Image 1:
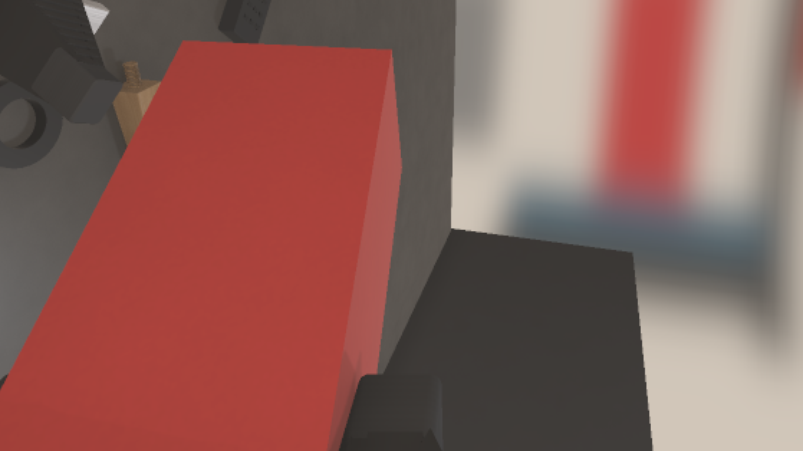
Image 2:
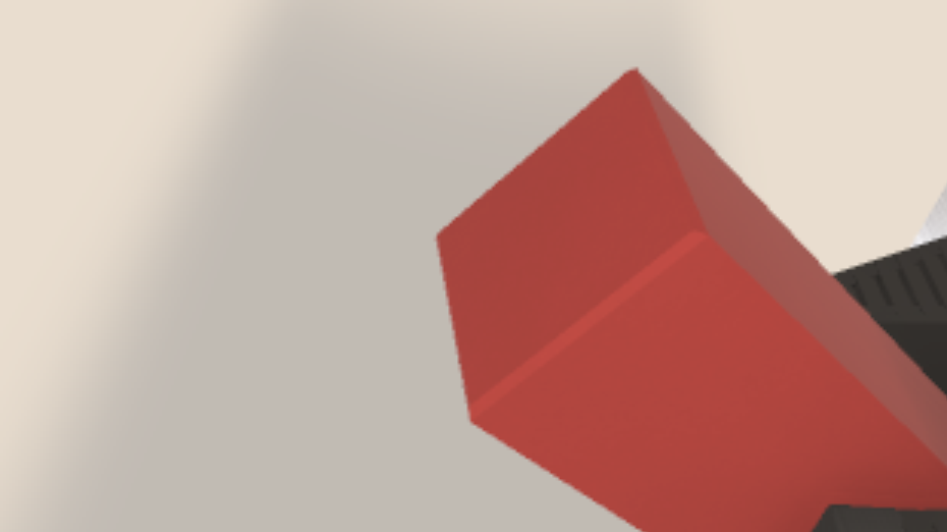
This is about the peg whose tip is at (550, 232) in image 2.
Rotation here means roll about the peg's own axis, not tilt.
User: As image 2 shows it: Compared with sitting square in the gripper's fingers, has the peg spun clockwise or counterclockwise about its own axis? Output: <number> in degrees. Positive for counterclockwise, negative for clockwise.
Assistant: 3.5
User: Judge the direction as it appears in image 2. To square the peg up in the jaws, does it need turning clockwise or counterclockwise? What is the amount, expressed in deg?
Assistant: Clockwise, 3.5 degrees
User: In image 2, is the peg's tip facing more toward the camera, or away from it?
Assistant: Toward
